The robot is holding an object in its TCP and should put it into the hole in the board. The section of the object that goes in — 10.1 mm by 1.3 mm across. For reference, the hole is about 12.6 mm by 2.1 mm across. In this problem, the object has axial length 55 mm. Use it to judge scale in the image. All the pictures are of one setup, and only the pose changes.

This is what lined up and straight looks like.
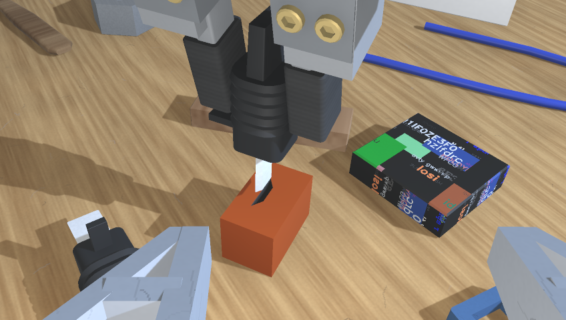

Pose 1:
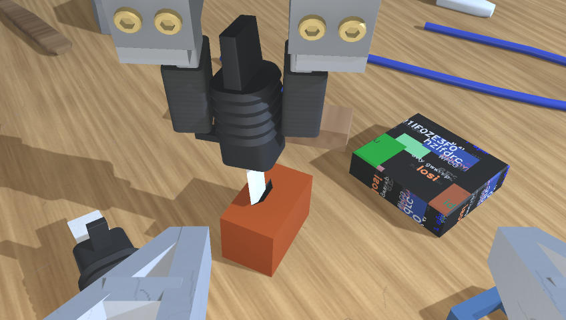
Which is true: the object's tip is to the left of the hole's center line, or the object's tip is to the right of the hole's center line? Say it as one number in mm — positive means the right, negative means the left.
-1.4
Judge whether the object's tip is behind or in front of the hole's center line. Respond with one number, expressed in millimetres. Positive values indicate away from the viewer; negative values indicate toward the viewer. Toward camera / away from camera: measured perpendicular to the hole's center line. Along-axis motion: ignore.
-2.6
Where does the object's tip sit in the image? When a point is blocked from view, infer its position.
(259, 195)
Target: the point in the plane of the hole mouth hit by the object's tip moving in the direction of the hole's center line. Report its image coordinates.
(259, 198)

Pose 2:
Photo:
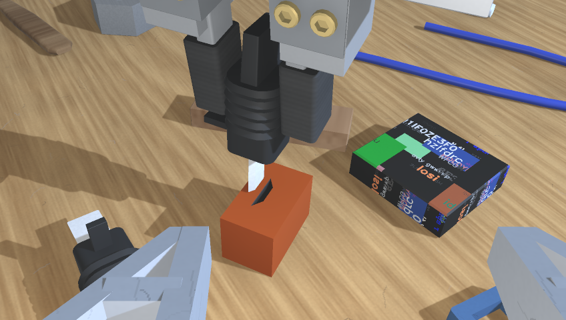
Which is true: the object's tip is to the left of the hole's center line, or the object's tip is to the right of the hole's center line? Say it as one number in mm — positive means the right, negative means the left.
-2.3
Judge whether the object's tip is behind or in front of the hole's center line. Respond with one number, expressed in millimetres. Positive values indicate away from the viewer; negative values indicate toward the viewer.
4.2
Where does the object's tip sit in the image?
(257, 183)
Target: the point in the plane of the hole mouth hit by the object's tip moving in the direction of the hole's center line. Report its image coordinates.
(257, 183)

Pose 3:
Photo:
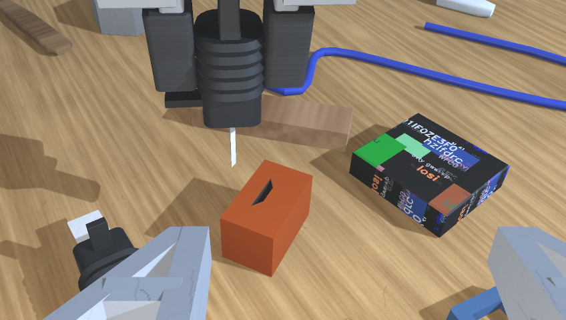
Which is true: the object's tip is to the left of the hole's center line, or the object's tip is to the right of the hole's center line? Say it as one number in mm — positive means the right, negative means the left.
-9.5
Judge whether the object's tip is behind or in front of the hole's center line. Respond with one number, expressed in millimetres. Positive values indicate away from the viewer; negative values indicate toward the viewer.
-0.2
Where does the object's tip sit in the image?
(233, 156)
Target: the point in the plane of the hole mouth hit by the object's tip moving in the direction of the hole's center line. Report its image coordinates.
(234, 193)

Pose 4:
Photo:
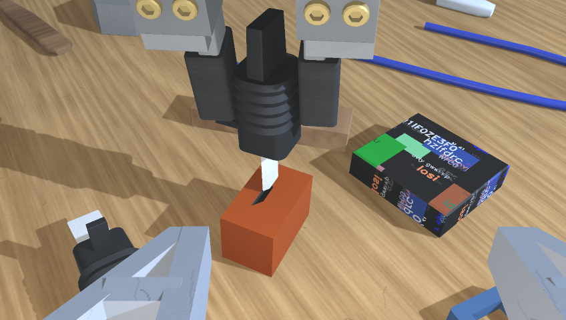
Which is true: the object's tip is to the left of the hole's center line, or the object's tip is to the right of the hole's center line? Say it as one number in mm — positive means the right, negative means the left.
2.2
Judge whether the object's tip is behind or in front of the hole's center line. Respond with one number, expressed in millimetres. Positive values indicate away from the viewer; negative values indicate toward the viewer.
4.3
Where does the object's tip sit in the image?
(272, 182)
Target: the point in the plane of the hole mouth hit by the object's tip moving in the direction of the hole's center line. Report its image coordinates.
(271, 183)

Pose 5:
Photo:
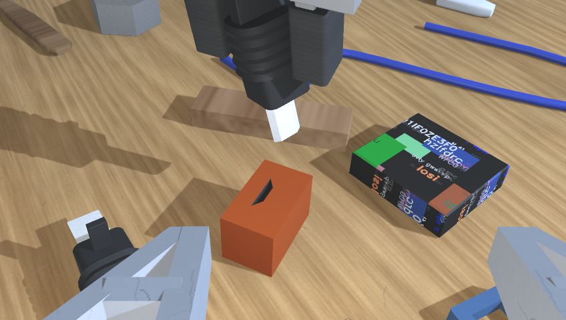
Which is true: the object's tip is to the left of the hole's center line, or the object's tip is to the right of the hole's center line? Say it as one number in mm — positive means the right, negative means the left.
6.7
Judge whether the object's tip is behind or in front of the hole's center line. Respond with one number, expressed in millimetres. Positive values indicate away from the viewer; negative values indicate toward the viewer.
12.8
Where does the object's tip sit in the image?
(288, 135)
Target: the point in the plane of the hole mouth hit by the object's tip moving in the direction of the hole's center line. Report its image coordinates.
(286, 166)

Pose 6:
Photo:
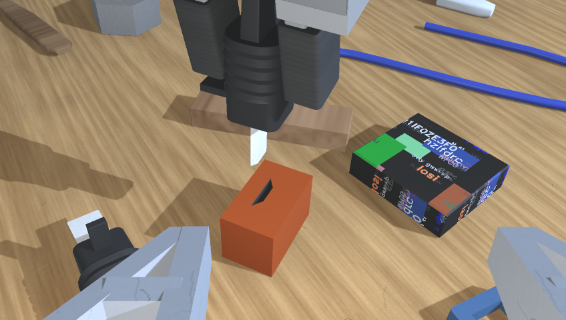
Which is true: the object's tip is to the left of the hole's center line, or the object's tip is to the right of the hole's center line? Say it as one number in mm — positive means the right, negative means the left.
-1.6
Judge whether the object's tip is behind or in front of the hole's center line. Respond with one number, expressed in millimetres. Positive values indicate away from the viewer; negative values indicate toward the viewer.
0.8
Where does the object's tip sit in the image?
(259, 156)
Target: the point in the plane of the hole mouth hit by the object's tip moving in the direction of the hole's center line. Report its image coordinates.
(259, 191)

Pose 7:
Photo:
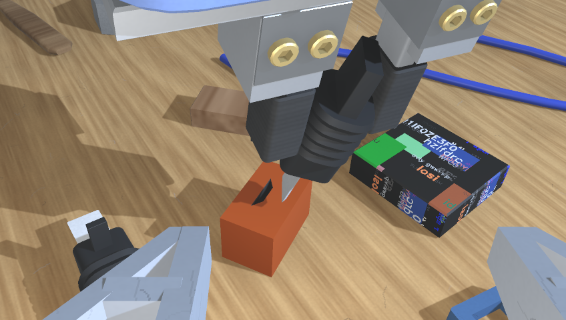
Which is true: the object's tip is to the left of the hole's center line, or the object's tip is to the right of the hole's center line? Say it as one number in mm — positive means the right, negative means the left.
5.9
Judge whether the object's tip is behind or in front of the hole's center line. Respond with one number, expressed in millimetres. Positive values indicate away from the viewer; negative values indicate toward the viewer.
-2.9
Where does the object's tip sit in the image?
(283, 190)
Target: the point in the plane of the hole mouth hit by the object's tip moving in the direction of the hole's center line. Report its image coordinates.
(283, 200)
